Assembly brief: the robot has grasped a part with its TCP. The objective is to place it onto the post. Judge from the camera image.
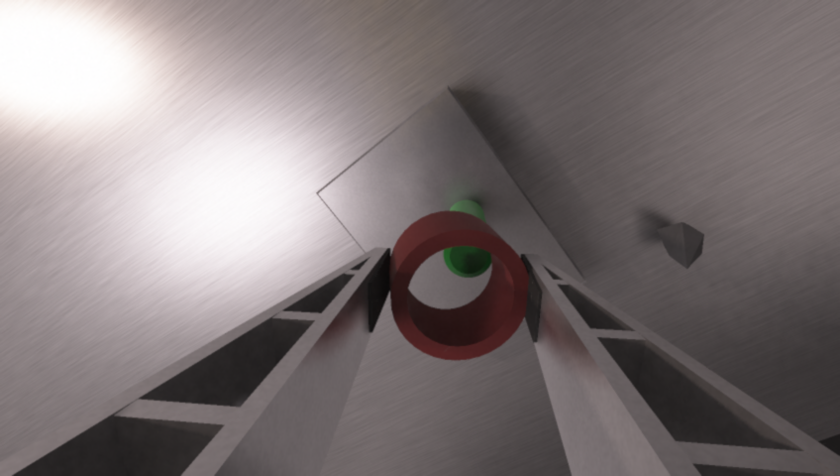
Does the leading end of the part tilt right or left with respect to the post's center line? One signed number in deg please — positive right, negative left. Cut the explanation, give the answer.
-10.2
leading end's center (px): [447, 267]
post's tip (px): [468, 256]
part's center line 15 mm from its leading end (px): [457, 288]
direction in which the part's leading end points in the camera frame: [-0.08, -0.27, 0.96]
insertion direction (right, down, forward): [0.09, -0.27, 0.96]
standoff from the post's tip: 9.3 mm
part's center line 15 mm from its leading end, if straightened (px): [446, 288]
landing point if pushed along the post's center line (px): [448, 257]
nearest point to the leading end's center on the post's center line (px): [469, 266]
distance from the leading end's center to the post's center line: 5.8 mm
